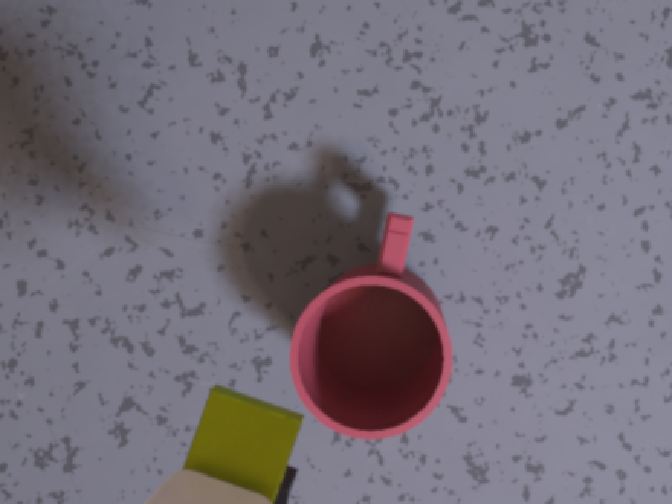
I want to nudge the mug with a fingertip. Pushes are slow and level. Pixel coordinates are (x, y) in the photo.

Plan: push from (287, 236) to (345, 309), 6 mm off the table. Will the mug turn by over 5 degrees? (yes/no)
yes
